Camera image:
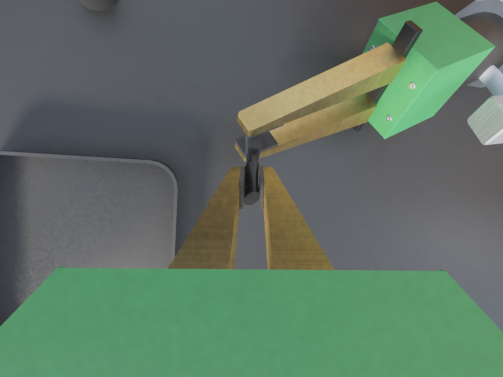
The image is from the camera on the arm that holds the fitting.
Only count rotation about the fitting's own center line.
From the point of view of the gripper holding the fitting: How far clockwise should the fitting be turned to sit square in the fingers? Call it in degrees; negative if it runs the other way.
-16.1
